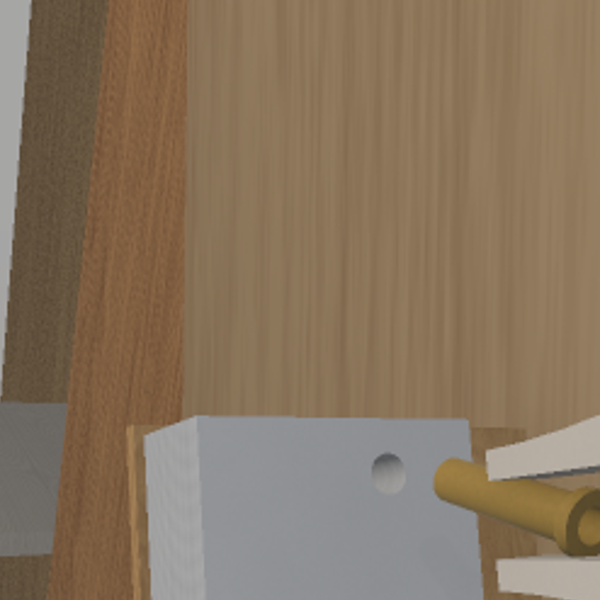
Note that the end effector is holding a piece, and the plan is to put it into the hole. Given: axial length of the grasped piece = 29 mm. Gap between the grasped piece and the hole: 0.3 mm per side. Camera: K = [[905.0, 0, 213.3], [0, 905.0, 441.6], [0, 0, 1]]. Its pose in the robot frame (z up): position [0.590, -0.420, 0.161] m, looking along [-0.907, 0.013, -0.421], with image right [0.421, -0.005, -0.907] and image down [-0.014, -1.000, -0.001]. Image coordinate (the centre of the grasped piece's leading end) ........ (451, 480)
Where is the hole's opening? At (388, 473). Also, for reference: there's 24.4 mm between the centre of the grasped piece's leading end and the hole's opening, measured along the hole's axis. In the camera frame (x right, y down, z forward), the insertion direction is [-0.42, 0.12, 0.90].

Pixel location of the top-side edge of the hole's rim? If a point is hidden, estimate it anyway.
(385, 453)

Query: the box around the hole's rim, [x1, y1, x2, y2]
[371, 453, 405, 494]

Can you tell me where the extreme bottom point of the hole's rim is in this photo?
(392, 494)

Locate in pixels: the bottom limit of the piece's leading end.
(451, 501)

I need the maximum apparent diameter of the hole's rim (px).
42

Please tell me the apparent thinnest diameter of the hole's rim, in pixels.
34

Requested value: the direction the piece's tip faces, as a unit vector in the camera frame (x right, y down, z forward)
[-0.41, -0.17, 0.90]

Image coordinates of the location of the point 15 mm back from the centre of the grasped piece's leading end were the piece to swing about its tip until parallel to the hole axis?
(519, 471)

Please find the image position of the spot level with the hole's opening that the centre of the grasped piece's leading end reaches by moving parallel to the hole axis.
(364, 491)

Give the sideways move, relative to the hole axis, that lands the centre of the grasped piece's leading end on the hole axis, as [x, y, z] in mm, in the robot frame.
[-0.4, 3.2, -5.6]

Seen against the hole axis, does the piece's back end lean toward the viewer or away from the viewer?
Toward

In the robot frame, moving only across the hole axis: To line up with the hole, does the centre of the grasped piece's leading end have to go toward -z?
Yes

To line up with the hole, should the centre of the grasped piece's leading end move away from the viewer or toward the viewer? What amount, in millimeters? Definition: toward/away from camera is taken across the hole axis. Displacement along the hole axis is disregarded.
6 mm away

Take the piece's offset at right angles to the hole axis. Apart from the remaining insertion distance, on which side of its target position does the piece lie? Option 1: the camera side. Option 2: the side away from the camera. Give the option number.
1

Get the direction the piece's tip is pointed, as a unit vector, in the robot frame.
[-0.98, 0.18, 0.00]
